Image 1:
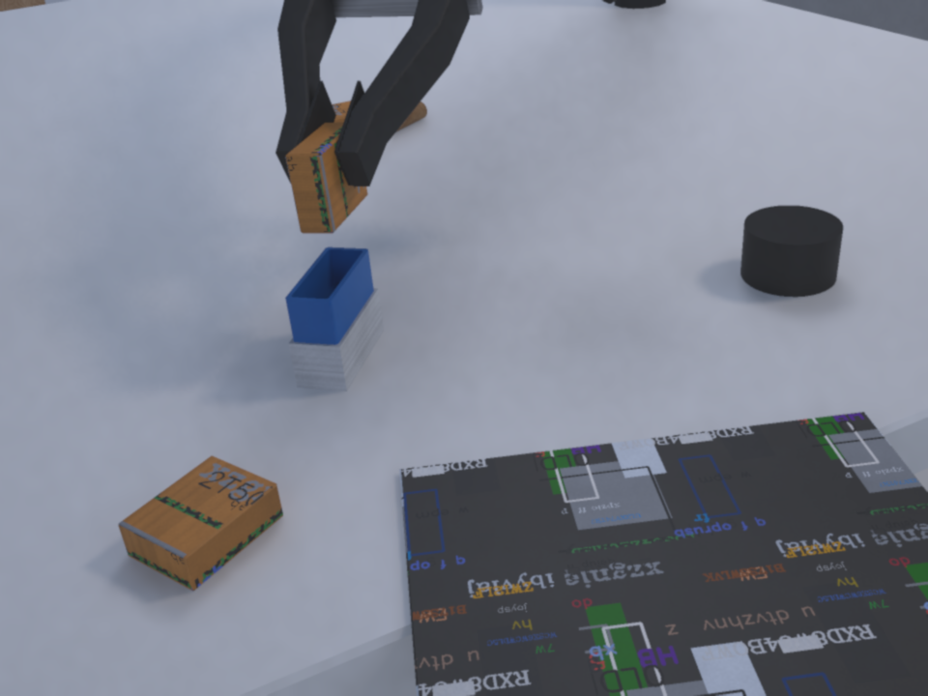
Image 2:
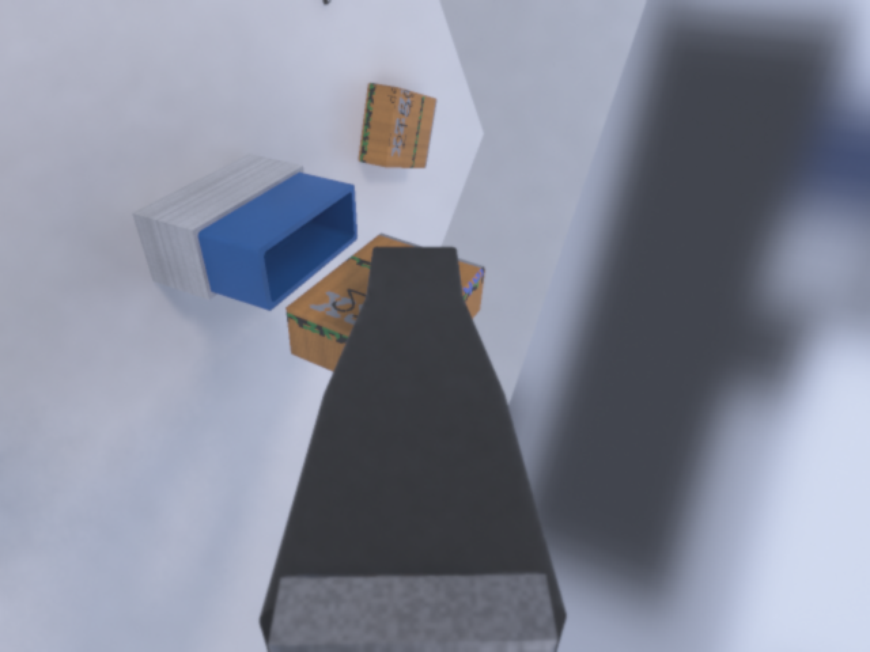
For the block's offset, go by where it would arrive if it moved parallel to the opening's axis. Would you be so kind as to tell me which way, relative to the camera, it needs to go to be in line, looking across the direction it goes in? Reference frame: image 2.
Away from the camera
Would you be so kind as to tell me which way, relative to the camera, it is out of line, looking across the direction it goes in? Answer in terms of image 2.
Toward the camera
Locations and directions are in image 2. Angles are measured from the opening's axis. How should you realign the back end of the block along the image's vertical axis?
Tilt it up
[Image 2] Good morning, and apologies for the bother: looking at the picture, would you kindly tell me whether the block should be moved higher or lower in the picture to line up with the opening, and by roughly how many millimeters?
Higher, by 10 mm
